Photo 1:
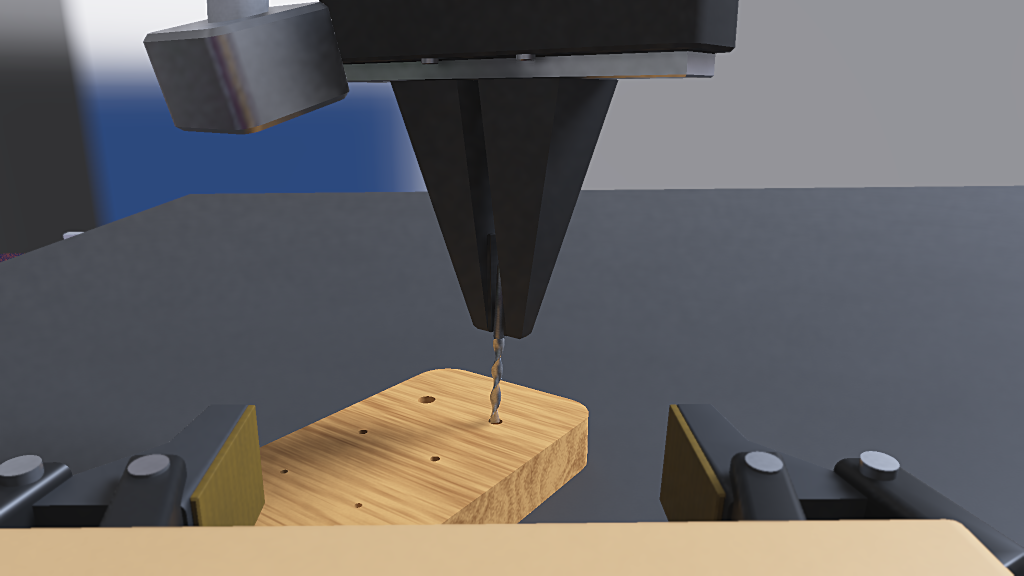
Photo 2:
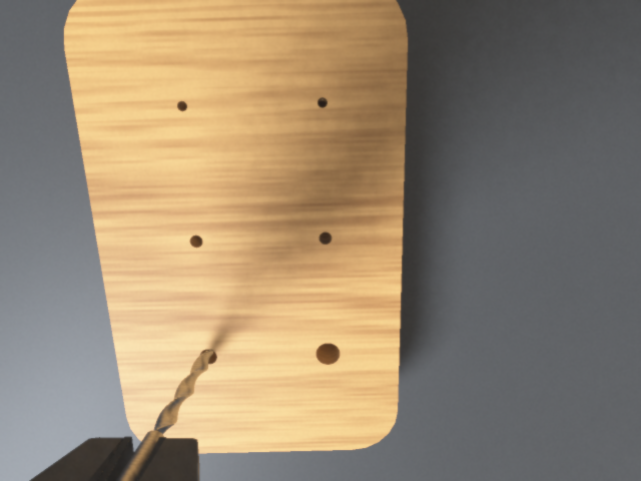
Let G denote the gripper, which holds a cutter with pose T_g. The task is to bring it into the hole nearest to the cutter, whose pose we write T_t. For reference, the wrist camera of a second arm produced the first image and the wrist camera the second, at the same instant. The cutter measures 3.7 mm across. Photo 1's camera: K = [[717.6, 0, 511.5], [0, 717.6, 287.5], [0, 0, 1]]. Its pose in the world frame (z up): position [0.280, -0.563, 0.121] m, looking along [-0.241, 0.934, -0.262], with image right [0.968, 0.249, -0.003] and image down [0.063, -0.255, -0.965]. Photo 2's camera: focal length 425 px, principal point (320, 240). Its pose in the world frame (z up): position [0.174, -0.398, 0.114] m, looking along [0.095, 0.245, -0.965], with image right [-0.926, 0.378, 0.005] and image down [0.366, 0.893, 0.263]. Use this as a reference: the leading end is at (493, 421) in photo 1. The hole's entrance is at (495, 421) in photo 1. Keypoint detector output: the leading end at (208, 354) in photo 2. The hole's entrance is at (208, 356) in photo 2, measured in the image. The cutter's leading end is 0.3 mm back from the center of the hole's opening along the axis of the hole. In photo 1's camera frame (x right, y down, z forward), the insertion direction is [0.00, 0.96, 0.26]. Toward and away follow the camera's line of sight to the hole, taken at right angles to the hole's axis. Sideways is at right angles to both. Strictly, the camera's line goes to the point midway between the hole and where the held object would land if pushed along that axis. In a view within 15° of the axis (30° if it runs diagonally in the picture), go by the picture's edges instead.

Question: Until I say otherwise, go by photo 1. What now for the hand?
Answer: Tilt the cutter's rear end 3.6° left and 2.7° farther from the camera, pivoting on its leading end. Move the cutter 0.6 mm right and 0.6 mm farther from the camera. Then push it straight in.
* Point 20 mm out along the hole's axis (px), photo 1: (495, 364)
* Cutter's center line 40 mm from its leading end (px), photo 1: (500, 305)
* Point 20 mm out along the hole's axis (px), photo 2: (184, 407)
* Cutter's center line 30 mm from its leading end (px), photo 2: (154, 439)
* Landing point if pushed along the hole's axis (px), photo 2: (208, 353)
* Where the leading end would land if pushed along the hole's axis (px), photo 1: (494, 422)
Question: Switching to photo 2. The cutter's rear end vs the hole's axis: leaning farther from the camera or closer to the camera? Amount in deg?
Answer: Farther, 2.1°
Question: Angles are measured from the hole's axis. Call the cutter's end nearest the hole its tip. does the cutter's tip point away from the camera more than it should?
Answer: no
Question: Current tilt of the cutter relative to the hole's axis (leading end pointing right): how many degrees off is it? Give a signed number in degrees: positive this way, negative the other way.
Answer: +4.0
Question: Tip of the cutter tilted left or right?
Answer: Right
